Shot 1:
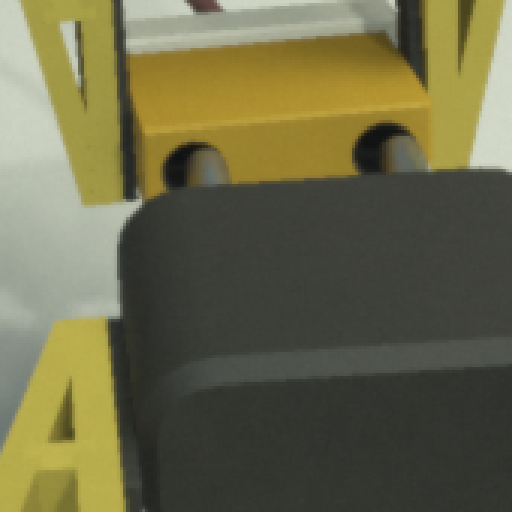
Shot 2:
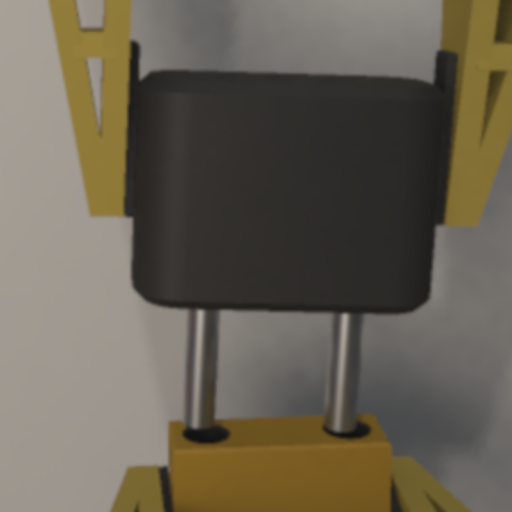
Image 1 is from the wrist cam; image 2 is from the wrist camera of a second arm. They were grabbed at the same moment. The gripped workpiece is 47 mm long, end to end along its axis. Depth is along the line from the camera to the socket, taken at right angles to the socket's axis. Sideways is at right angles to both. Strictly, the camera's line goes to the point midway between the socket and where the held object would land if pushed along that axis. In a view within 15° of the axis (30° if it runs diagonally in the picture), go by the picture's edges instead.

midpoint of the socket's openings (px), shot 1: (289, 162)
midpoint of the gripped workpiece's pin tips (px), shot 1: (302, 159)
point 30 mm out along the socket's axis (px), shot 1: (360, 315)
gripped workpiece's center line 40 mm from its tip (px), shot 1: (375, 403)
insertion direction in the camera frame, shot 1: [-0.08, -0.28, 0.96]
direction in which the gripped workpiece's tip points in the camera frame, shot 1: [-0.02, -0.33, 0.94]
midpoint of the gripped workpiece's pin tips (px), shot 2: (269, 427)
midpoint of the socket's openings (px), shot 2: (276, 431)
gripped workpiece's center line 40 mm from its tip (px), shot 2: (286, 132)
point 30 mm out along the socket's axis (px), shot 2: (277, 216)
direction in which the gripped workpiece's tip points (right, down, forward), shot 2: [-0.03, 0.98, 0.18]
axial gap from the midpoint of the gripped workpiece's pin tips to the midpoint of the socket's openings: 0.9 mm
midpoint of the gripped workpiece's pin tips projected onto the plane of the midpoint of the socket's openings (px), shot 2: (269, 433)
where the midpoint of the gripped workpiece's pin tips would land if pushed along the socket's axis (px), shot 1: (300, 155)
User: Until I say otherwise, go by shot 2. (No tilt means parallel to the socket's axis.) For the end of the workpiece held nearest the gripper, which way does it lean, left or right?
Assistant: right
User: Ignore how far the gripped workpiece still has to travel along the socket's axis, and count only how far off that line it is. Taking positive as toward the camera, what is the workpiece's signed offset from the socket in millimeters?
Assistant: +0.7 mm
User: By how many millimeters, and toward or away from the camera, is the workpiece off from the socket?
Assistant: 0.7 mm toward the camera.
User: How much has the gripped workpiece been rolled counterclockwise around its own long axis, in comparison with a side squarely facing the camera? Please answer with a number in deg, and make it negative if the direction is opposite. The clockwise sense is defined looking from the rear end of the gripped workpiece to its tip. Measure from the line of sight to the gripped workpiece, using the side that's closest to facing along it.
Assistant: +9.7
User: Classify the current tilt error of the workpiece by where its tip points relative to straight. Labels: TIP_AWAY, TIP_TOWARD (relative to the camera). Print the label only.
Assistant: TIP_TOWARD
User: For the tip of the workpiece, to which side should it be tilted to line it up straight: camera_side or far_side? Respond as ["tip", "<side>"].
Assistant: ["tip", "far_side"]
